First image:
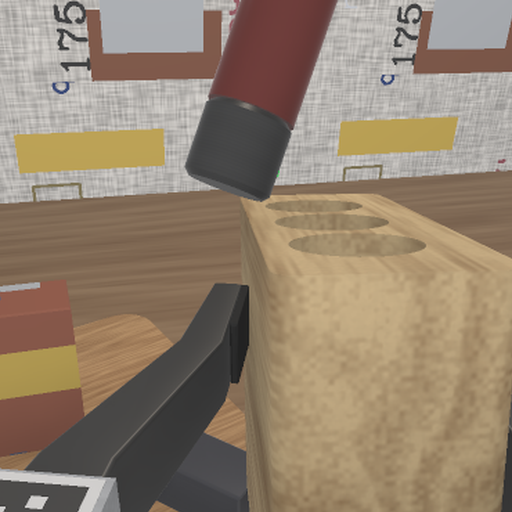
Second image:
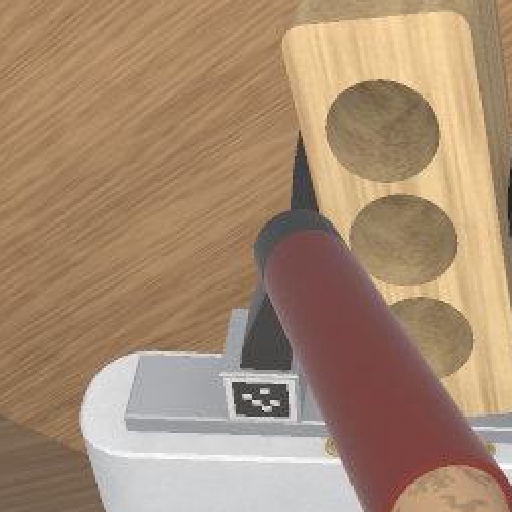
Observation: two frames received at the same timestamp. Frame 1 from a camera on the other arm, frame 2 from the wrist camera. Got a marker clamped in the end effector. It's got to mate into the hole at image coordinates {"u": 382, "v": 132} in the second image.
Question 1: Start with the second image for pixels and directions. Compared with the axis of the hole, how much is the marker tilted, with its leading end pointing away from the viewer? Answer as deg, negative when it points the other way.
18.2
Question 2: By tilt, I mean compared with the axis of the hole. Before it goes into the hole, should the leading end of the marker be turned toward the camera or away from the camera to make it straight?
toward
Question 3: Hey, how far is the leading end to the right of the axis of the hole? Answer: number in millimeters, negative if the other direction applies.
-9
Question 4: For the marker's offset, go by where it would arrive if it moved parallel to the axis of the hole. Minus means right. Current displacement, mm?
9 mm
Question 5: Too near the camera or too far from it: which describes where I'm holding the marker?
Too far from it.
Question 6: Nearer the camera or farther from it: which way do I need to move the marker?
Nearer the camera.
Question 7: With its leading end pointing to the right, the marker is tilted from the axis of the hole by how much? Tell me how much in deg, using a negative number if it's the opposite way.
-14.8
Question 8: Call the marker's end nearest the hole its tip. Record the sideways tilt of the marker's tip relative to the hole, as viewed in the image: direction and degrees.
Left, 14.8°
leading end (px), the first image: (225, 188)
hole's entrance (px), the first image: (313, 205)
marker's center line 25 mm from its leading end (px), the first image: (273, 46)
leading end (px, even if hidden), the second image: (297, 249)
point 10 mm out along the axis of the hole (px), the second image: (376, 159)
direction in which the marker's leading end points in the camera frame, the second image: [-0.35, -0.32, 0.88]
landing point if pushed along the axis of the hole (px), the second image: (302, 233)
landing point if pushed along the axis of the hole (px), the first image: (226, 220)
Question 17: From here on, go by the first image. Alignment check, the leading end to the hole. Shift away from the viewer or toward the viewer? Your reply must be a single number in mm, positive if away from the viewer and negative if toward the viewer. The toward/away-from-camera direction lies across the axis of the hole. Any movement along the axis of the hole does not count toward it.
20
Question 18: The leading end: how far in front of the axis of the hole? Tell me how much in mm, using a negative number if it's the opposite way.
20
